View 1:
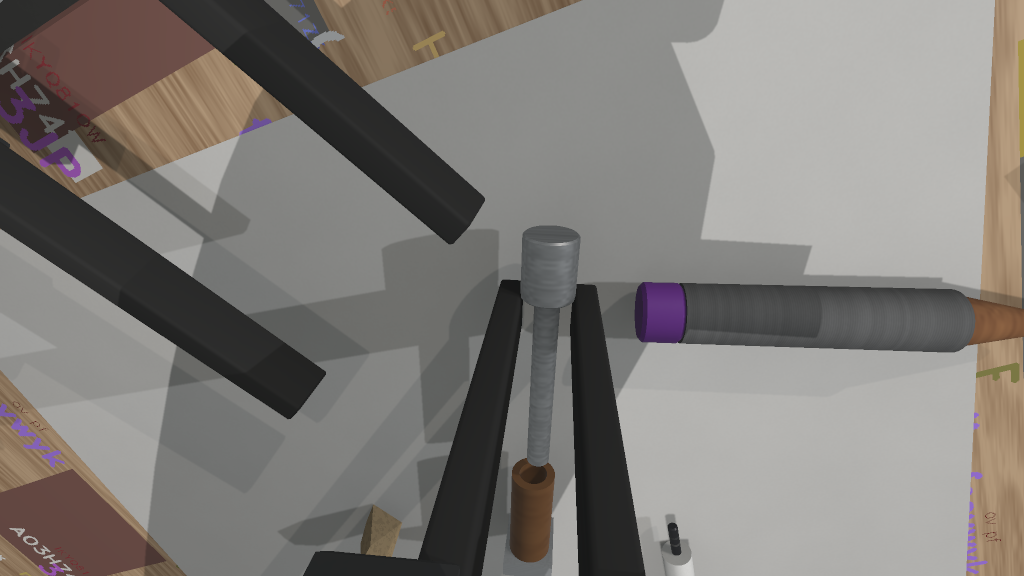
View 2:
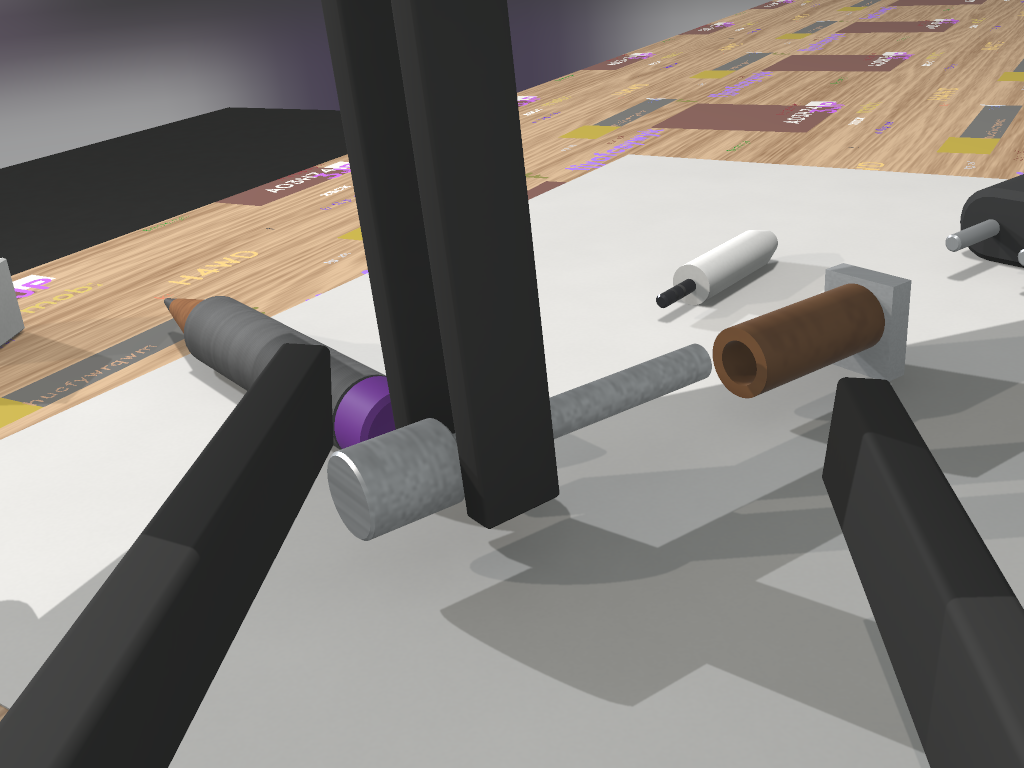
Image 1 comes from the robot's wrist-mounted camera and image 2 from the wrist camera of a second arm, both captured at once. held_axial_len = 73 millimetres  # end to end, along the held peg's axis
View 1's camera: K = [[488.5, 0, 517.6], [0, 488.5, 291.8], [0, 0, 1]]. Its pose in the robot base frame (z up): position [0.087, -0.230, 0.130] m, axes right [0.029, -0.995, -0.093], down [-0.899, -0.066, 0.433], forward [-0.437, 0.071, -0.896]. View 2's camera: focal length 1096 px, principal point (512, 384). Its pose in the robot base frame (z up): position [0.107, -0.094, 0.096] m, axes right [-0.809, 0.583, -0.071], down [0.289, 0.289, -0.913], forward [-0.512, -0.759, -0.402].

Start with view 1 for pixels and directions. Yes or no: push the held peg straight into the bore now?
No. Shift the held peg 1 mm to the left and 3 mm further from the camera. Then guide it straight in.
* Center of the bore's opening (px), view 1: (533, 473)
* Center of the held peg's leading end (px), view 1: (537, 458)
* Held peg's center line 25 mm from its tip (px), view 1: (541, 393)
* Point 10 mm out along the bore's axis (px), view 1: (534, 449)
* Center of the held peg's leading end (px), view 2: (698, 361)
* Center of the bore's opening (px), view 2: (739, 363)
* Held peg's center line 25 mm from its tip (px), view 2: (594, 401)
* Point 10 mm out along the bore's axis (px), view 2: (701, 378)
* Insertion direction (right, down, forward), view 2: [0.81, -0.29, 0.51]
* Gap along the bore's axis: 10 mm
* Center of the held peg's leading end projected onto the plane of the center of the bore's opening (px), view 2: (734, 347)
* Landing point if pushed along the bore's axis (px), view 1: (536, 480)
